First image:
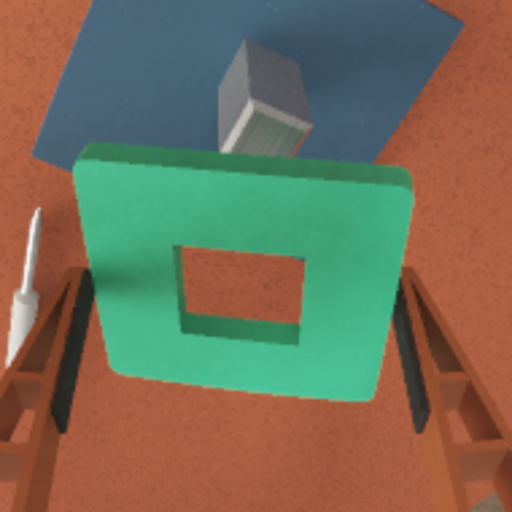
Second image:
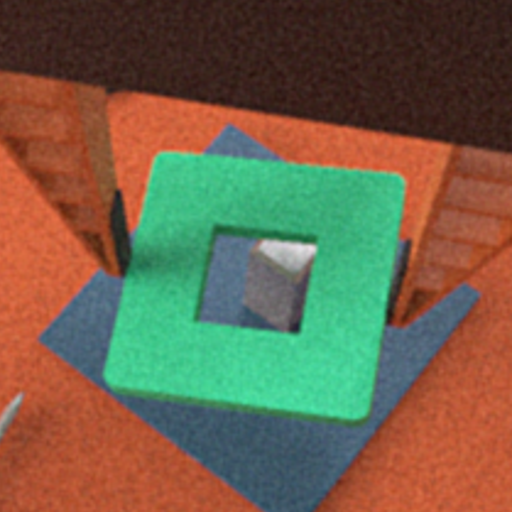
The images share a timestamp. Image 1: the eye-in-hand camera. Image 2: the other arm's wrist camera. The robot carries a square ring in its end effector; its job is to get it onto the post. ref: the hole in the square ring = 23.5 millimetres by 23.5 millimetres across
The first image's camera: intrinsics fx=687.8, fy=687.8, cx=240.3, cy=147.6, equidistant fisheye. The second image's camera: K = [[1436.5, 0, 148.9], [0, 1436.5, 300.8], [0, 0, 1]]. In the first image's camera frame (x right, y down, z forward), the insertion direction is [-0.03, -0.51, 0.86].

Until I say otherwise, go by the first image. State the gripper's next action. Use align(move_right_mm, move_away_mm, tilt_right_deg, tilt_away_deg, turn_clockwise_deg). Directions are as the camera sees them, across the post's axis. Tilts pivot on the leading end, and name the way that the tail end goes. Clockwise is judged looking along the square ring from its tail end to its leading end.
align(6.4, -19.6, 10, -2, 27)

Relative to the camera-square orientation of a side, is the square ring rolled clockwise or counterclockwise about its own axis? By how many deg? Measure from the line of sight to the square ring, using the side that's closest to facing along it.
9 degrees counterclockwise
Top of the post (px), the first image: (266, 143)
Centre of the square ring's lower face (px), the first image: (243, 277)
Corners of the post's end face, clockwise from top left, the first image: (253, 109), (305, 131), (278, 175), (228, 155)
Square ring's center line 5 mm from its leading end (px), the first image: (239, 295)
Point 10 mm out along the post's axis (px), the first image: (269, 171)
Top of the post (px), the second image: (291, 244)
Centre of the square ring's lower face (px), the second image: (258, 288)
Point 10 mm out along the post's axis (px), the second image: (294, 225)
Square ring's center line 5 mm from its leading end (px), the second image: (256, 279)
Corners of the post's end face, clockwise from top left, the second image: (286, 214), (324, 241), (296, 274), (257, 248)
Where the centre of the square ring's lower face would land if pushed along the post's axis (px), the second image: (254, 317)
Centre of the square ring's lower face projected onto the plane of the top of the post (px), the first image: (240, 225)

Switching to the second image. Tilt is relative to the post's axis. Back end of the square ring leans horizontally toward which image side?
Left
